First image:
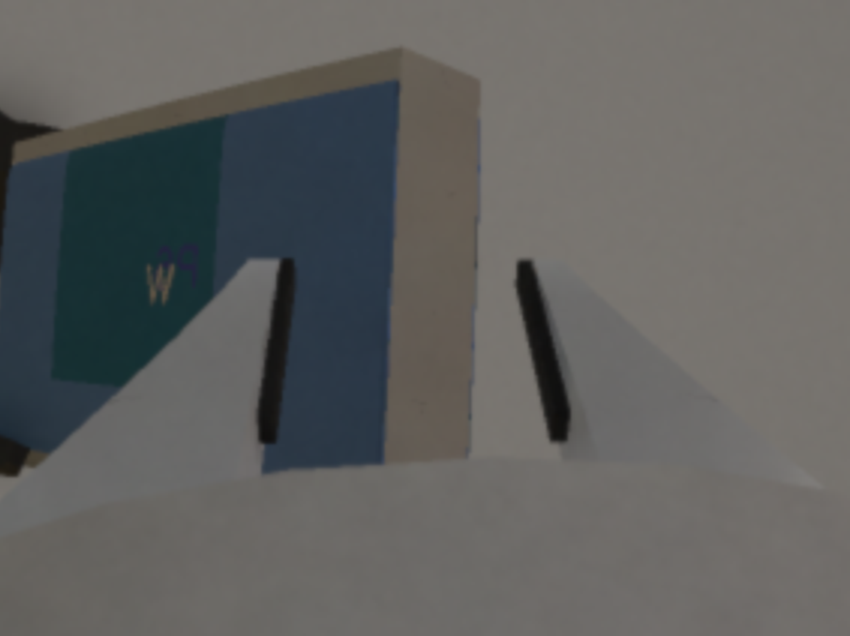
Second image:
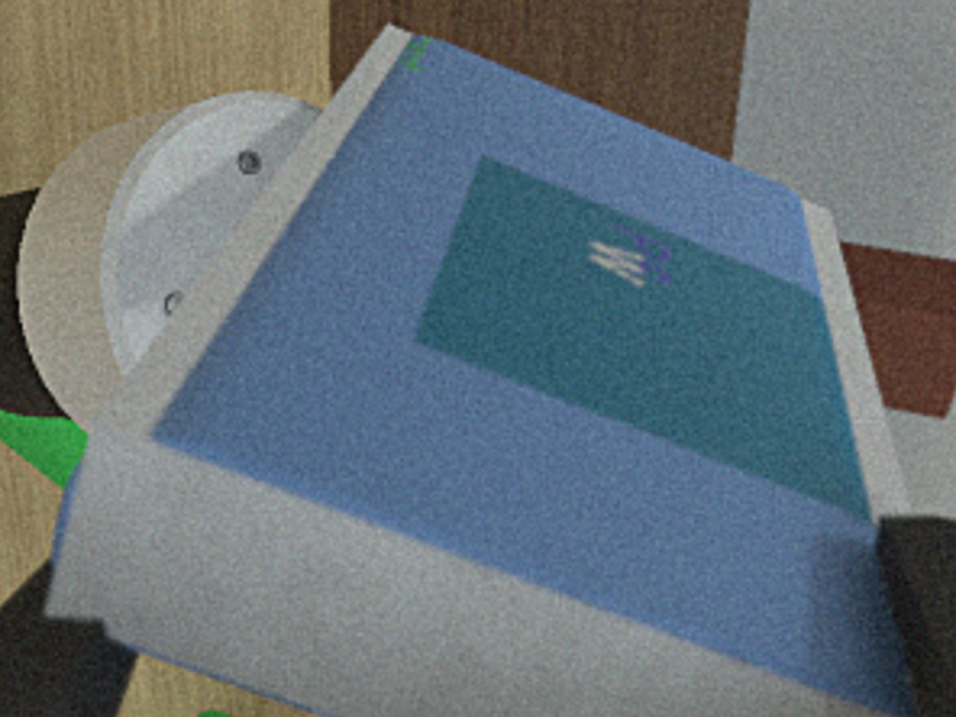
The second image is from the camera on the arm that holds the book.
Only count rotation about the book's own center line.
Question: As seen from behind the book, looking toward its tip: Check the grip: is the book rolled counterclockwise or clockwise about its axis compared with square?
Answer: Clockwise
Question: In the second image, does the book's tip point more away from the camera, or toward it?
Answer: Away
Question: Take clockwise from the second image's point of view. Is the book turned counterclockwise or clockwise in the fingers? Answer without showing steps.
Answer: Clockwise
